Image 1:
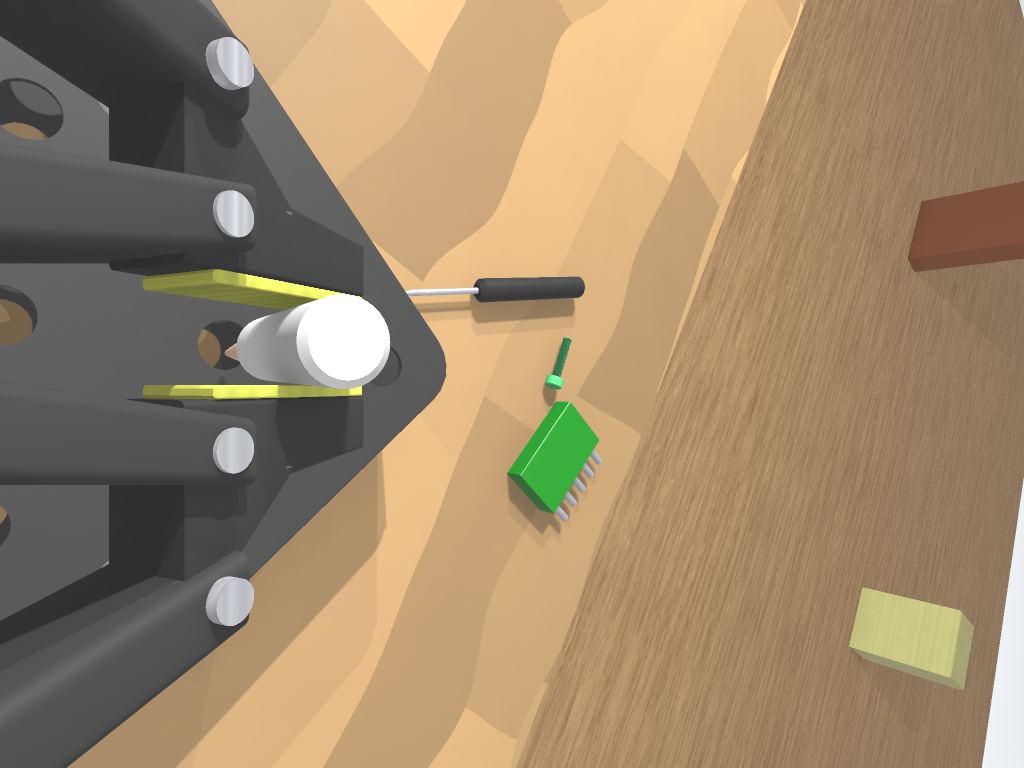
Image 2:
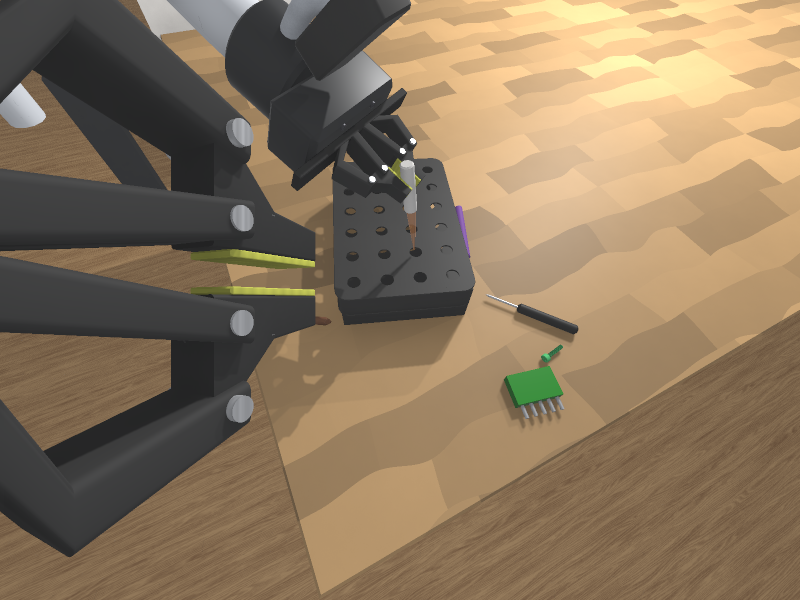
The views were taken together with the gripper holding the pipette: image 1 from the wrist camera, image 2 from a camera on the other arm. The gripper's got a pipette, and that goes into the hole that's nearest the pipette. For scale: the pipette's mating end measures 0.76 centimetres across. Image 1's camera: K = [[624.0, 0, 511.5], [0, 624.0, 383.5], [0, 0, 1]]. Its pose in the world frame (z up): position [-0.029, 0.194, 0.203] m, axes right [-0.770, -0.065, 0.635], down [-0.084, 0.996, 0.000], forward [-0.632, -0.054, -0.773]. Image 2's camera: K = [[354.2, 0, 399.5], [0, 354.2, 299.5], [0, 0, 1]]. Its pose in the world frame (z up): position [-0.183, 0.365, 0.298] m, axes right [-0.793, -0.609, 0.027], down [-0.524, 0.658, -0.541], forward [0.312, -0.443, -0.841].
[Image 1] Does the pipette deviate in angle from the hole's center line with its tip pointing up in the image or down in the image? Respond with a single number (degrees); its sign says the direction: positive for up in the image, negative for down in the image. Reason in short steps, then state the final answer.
Tip at [228, 352]
50 mm back along its center line: [274, 348]
If it were straight, that would be at [313, 341]
The difference has a component of 8.7 px down in the image
At about 6.11 px/mm, that's 8.7 / 6.11 = 1.4 mm
Its rear end leans asin(1.4 / 50) = 2° that way, so its tip points up in the image
=> 2
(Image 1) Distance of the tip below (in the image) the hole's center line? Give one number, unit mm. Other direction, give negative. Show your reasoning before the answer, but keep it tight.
Tip at [228, 352], hole at [225, 345]
Gap along the axis ≈ 5.0 mm
Pushed straight in, it lands at [222, 353]
Its miss has a component of 8.8 px down in the image
Scale that way ≈ 4.25 px/mm
Offset = 8.8 / 4.25 = 2.1 mm
=> 2.1
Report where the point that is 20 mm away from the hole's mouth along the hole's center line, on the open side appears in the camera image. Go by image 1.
[251, 340]
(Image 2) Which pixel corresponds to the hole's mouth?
[415, 252]
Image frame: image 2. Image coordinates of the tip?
[414, 249]
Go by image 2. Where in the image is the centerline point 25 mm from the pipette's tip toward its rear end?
[412, 229]
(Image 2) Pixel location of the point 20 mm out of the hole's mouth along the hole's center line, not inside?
[417, 237]
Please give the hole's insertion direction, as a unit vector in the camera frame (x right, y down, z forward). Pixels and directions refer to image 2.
[-0.03, 0.54, 0.84]
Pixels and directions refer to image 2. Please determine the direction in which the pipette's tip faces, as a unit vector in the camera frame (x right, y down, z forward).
[0.09, 0.58, 0.81]
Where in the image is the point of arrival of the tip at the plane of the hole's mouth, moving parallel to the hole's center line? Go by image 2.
[413, 253]
